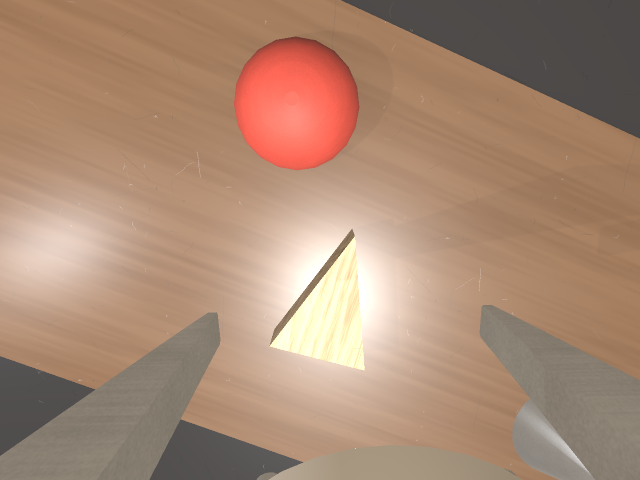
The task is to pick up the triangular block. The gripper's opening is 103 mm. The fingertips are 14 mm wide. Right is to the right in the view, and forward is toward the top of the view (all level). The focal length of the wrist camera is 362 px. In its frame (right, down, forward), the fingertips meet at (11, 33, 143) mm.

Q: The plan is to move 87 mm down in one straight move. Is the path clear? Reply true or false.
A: false

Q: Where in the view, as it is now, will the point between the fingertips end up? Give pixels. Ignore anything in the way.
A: (339, 259)

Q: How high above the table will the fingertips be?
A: -26 mm

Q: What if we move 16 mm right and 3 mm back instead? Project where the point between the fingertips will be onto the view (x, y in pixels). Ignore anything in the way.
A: (389, 331)

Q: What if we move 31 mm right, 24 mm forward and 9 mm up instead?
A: (440, 274)

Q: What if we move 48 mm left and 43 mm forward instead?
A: (221, 214)

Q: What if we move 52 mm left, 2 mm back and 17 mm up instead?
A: (204, 350)

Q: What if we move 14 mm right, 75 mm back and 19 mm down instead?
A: (372, 445)
